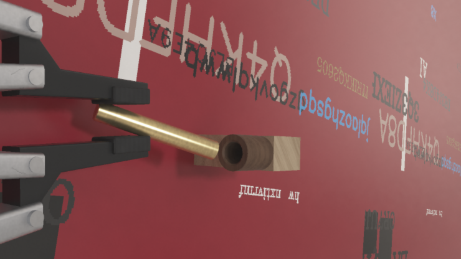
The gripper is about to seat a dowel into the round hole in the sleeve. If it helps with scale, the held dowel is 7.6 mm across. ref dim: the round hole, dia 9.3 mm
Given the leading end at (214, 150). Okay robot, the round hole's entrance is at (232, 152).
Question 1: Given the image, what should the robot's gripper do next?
Tilt the dowel's rear end 17° down in the image and 25° closer to the camera, pivoting on its leading end. Move the dowel 0.8 mm down in the image and 0.8 mm closer to the camera. Then slide it straight in.

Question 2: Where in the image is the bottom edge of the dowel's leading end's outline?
(212, 159)

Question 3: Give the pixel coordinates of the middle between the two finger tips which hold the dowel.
(139, 120)

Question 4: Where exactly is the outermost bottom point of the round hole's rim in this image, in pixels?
(232, 164)

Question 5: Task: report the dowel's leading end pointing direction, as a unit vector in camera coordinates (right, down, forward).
[0.89, 0.32, 0.33]

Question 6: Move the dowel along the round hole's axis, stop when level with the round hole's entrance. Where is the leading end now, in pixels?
(230, 150)

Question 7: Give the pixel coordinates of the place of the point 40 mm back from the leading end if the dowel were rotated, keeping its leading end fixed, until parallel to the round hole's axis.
(138, 150)

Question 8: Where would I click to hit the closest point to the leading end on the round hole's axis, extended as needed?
(216, 152)
